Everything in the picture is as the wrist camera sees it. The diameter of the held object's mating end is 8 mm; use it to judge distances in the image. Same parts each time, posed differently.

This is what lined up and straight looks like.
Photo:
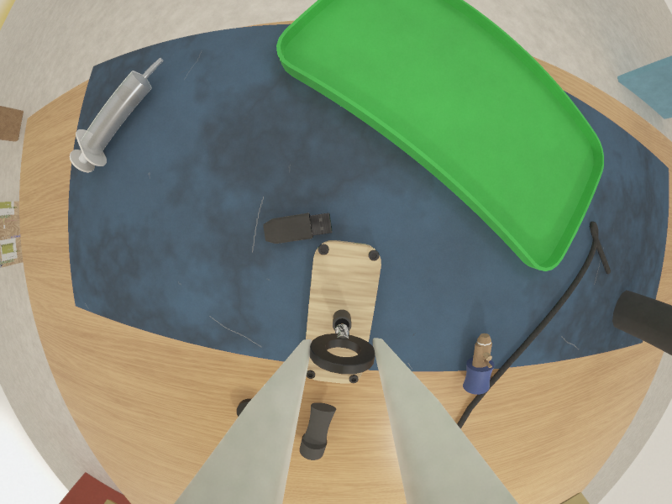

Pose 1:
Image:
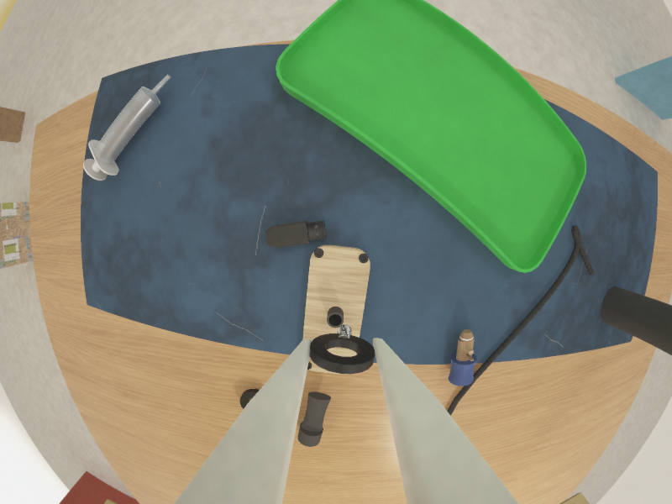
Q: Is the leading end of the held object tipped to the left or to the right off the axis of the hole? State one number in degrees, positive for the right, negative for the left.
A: 3
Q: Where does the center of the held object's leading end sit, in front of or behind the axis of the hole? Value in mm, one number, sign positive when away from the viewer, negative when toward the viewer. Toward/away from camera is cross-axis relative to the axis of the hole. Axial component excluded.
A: -5.1
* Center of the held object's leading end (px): (344, 330)
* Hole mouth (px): (335, 320)

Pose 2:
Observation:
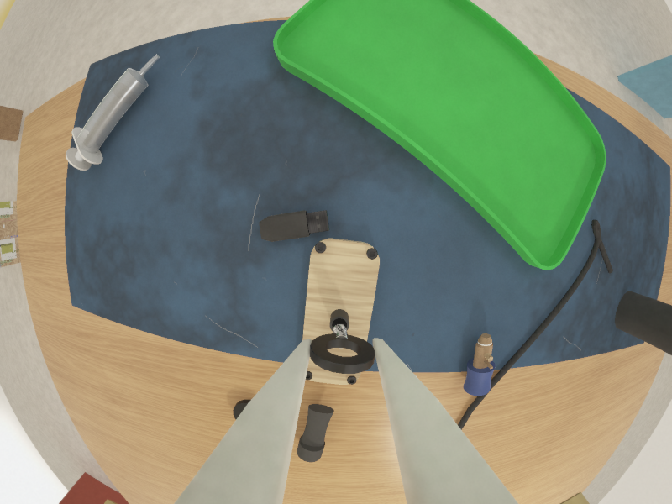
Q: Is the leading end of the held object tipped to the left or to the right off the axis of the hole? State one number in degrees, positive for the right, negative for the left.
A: -3
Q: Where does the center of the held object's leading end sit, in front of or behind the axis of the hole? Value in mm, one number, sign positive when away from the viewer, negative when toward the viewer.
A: 1.7
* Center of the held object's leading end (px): (339, 330)
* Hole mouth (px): (339, 325)

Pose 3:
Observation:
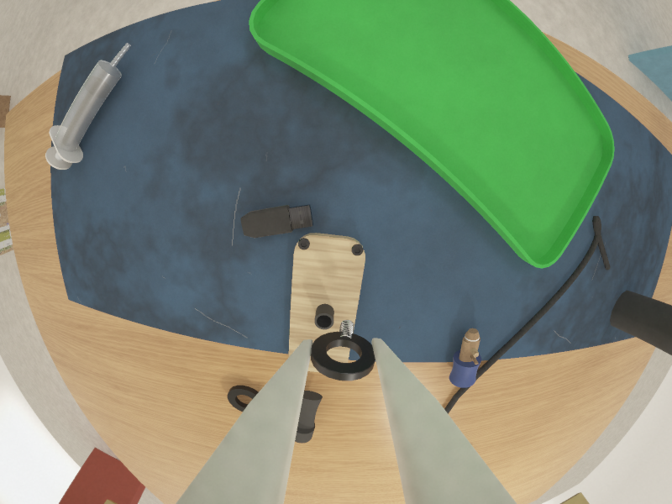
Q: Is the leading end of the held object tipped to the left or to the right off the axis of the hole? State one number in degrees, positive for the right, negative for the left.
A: 6
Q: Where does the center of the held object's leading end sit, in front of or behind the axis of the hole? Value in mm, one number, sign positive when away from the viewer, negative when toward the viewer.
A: -0.7
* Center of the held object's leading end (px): (347, 325)
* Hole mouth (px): (324, 321)

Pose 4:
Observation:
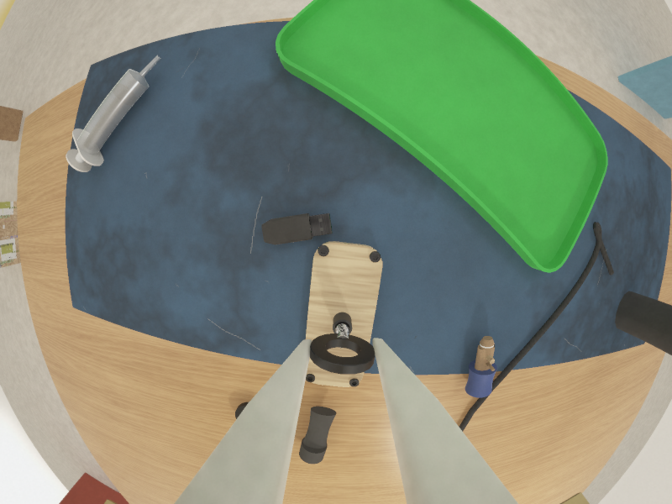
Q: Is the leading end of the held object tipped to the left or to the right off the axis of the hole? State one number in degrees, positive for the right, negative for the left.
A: 0
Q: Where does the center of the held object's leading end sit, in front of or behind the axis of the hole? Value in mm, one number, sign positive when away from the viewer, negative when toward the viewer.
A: -0.2
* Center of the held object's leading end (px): (342, 329)
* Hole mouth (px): (342, 328)

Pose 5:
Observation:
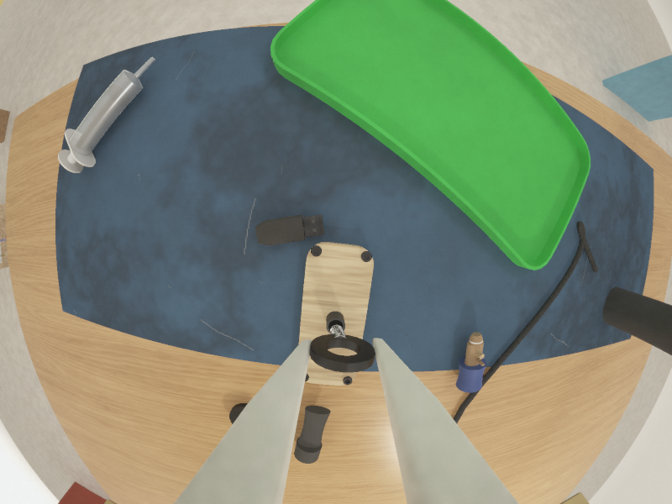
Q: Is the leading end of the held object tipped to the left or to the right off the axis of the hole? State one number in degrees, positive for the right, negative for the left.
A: -4
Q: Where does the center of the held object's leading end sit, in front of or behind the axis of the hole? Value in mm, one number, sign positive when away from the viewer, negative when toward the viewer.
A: -0.1
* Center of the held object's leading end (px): (336, 330)
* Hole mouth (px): (335, 326)

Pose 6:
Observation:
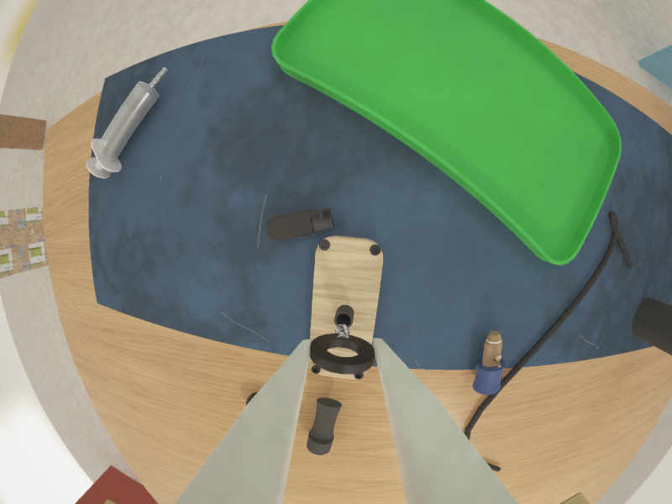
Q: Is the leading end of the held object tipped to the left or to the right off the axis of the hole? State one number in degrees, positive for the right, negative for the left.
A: -6
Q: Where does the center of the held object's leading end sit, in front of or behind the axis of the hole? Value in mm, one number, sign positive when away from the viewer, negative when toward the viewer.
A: 2.6
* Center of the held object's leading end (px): (342, 329)
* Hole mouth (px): (343, 320)

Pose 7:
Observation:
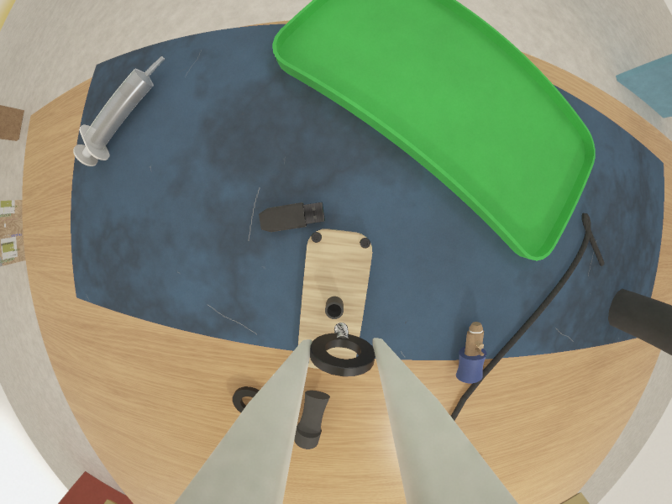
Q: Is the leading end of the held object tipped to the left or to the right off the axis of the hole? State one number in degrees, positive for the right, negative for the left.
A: -2
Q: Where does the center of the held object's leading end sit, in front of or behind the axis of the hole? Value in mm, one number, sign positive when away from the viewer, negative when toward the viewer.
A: 5.4
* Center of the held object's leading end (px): (341, 328)
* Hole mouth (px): (334, 310)
